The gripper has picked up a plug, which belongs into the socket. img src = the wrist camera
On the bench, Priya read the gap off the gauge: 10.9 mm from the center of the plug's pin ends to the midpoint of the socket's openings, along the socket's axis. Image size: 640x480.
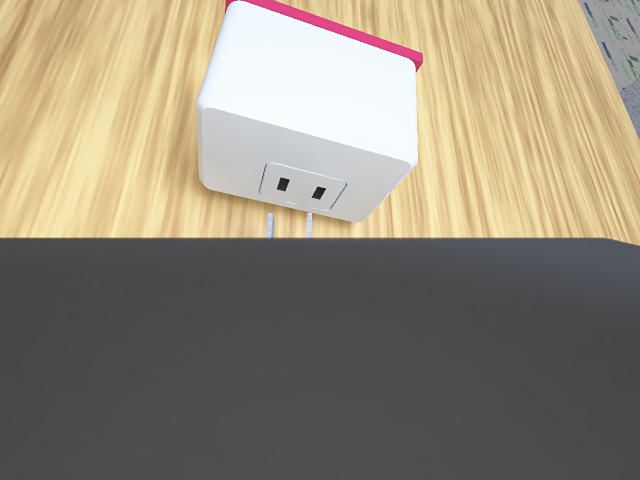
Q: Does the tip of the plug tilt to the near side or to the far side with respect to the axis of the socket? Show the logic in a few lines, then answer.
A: If it were straight, the plug would be seen about 62° from end-on
It's seen about 59° from end-on
Its rear end leans 62 - 59 = 3° to the near side, so its tip points to the far side
Final answer: Far side

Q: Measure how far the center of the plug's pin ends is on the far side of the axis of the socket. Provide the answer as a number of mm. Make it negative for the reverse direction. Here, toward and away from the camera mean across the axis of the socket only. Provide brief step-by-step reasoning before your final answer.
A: Tip at (290, 217), socket at (301, 188)
Gap along the axis ≈ 10.9 mm
Pushed straight in, it lands at (294, 189)
Its miss has a component of 1.4 px to the far side
Scale that way ≈ 1.57 px/mm
Offset = 1.4 / 1.57 = 0.9 mm
Final answer: 0.9

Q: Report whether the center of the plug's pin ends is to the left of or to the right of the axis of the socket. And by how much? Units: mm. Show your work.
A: Tip at (290, 217), socket at (301, 188)
Gap along the axis ≈ 10.9 mm
Pushed straight in, it lands at (294, 189)
Its miss has a component of 6.0 px left
Scale that way ≈ 2.91 px/mm
Offset = 6.0 / 2.91 = 2.1 mm
Final answer: Left, 2.1 mm

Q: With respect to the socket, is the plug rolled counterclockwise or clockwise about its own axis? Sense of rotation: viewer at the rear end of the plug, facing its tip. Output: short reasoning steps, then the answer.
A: Across its tip, its midline runs from (269, 217) to (312, 217)
Matched to the socket, that would run from (269, 213) to (311, 220)
So it's rolled about 17° counterclockwise
Final answer: Counterclockwise

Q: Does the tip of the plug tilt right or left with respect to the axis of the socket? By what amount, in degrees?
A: Left, 5°

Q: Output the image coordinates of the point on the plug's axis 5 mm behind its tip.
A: (290, 230)

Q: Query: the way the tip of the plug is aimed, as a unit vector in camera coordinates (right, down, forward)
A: [0.00, -0.89, 0.46]
